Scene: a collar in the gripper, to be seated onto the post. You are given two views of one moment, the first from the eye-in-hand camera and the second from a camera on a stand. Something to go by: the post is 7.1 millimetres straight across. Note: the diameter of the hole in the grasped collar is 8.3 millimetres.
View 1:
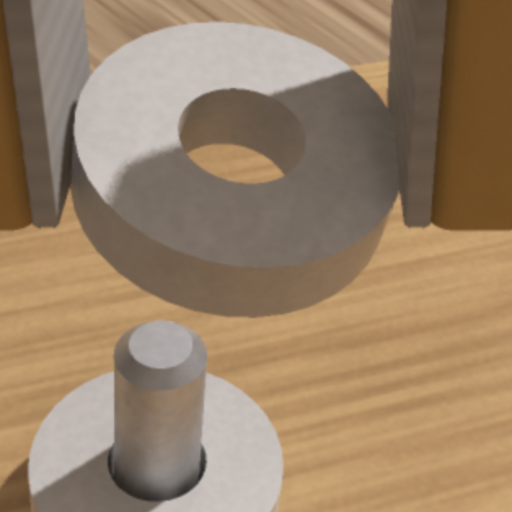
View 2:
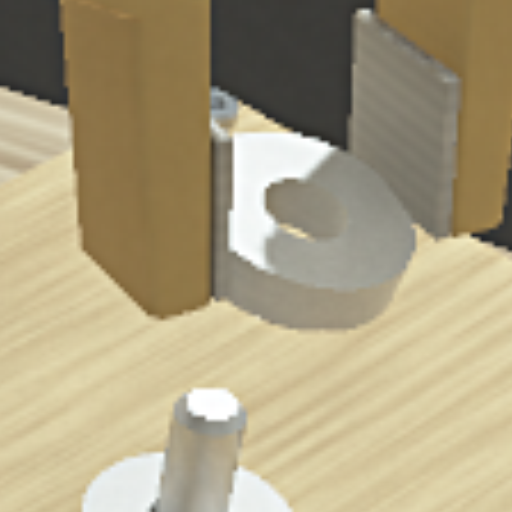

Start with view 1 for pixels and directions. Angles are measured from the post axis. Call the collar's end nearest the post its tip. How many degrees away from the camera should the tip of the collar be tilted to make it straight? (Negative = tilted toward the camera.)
-9°

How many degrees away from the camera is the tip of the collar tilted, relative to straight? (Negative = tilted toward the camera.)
9°

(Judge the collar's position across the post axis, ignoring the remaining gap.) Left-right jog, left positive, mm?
4.3 mm

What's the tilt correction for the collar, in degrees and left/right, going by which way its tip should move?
5° right

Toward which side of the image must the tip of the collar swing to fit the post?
Right

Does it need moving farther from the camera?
Yes.

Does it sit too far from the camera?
No.
